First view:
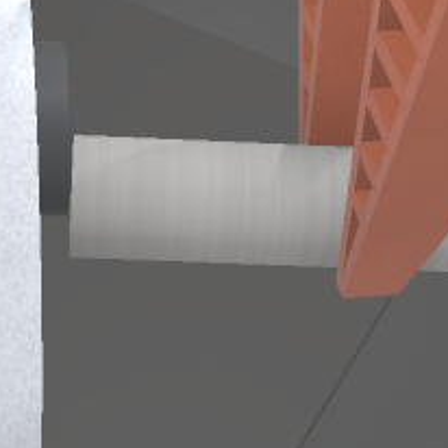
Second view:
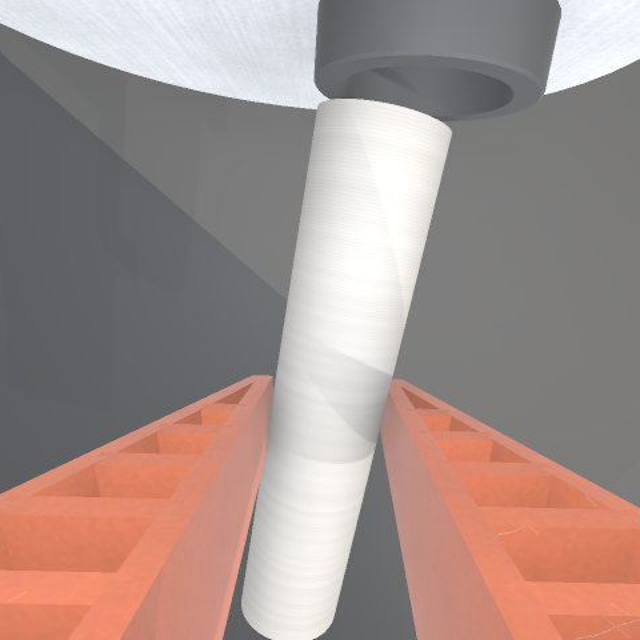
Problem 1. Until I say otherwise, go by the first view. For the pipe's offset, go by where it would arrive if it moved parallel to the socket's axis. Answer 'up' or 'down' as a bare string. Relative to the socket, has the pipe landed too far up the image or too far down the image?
down
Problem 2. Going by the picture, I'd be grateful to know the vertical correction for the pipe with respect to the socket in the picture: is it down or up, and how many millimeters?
Up, 13 mm
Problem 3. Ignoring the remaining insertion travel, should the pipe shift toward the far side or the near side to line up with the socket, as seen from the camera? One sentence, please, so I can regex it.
It should shift toward the near side.
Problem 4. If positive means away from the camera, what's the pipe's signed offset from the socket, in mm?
+6 mm
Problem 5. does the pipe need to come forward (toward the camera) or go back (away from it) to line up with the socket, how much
forward, 6 mm
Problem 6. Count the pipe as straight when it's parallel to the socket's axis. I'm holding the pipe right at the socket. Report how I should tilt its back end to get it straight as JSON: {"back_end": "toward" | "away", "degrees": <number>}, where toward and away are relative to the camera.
{"back_end": "away", "degrees": 5}
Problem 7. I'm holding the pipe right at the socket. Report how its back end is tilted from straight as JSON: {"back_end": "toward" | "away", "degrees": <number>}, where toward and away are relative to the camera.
{"back_end": "toward", "degrees": 5}
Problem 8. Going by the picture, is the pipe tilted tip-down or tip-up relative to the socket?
tip-up
